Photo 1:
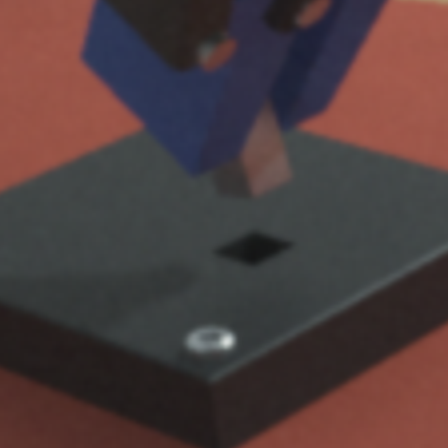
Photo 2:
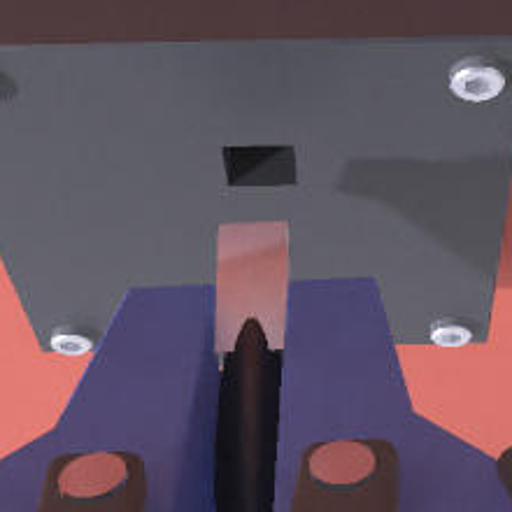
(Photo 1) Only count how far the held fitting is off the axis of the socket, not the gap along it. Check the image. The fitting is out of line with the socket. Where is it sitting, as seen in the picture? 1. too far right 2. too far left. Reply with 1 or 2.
1
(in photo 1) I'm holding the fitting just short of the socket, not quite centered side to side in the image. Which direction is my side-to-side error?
Rightward.
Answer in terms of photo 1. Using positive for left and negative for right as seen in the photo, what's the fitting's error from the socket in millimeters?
-1.3 mm
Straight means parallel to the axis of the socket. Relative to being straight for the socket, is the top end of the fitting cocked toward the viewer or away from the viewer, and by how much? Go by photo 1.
Away from the viewer, 7°
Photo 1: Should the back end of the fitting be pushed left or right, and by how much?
Right, 8°
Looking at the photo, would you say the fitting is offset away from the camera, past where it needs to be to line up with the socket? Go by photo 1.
No
